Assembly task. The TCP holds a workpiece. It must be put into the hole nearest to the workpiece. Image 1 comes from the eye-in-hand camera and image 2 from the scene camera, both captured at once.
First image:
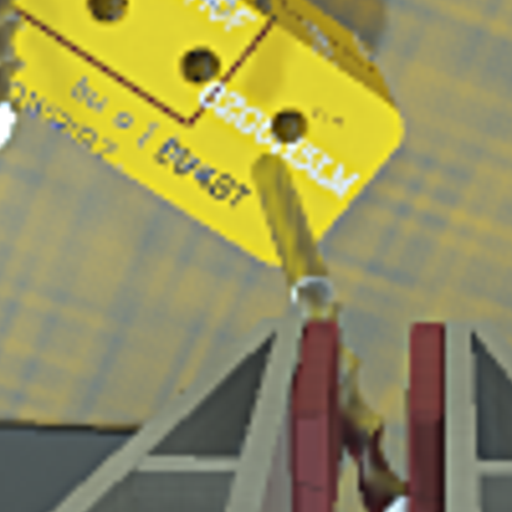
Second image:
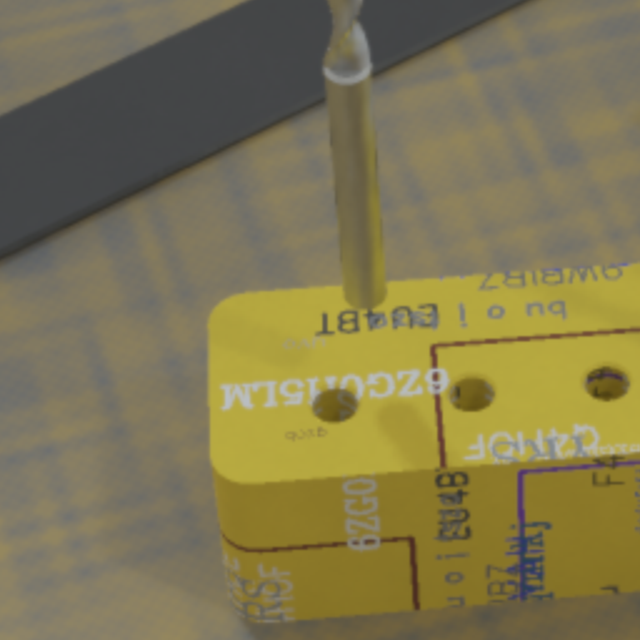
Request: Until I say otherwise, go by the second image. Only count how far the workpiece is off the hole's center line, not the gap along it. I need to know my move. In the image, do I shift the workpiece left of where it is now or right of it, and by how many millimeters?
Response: Left of it, 3.1 mm
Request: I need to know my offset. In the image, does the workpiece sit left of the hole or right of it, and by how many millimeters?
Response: Right of it, 3.1 mm
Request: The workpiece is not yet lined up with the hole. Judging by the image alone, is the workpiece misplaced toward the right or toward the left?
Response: Toward the right
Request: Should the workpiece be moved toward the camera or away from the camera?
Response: toward the camera
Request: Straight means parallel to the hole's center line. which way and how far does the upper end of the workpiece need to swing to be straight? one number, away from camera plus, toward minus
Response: +2°
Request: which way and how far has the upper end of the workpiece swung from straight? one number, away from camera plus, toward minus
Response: -2°
